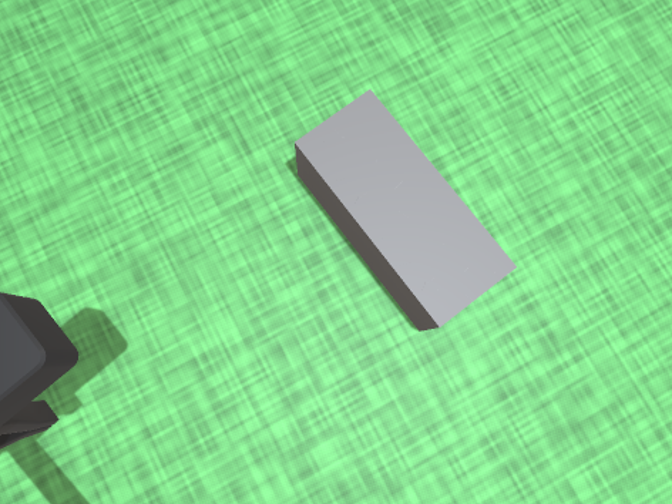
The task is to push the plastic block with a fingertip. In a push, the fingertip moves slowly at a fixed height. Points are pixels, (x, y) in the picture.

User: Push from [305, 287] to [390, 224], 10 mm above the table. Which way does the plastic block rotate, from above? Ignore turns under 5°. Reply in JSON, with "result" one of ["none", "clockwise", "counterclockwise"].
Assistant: {"result": "none"}
